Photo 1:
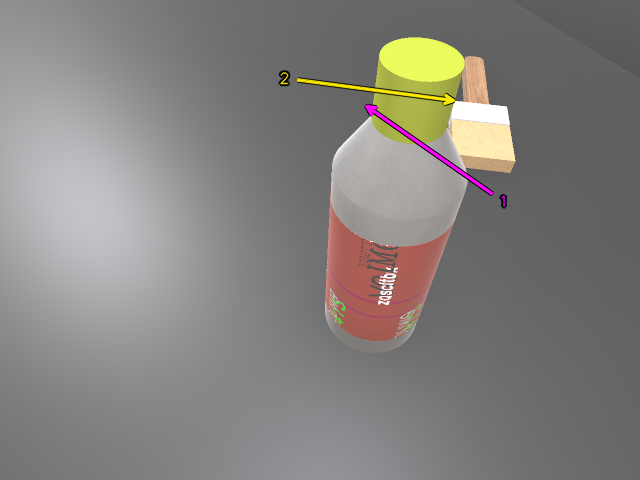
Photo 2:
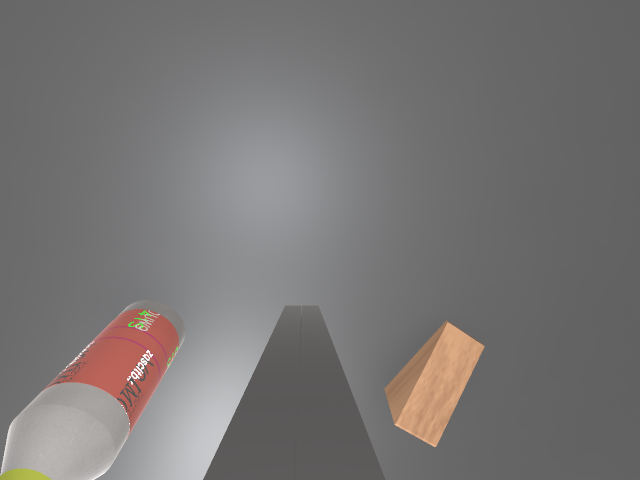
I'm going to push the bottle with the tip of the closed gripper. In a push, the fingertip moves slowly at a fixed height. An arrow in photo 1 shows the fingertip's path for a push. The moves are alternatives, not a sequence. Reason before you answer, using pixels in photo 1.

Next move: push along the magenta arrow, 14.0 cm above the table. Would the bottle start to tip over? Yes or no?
Center of mass: (385, 239)
Path: (491, 193) to (367, 106)
The push is 14.0 cm up, and the edge of the base is 2.8 cm past the center of mass.
Tipping takes table friction over about 0.2, and most tables have more.
Answer: Yes

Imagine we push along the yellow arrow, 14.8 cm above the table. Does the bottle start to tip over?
Center of mass: (385, 239)
Path: (298, 79) to (453, 100)
The push is 14.8 cm up, and the edge of the base is 2.8 cm past the center of mass.
Tipping takes table friction over about 0.2, and most tables have more.
Answer: Yes
